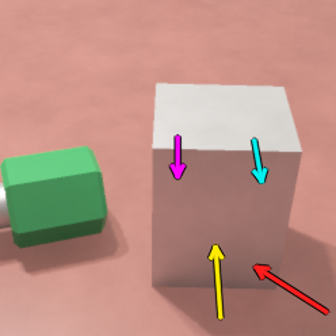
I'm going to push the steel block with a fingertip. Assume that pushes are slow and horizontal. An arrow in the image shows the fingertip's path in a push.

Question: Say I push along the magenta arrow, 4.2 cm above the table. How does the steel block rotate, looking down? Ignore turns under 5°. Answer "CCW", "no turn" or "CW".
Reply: CCW
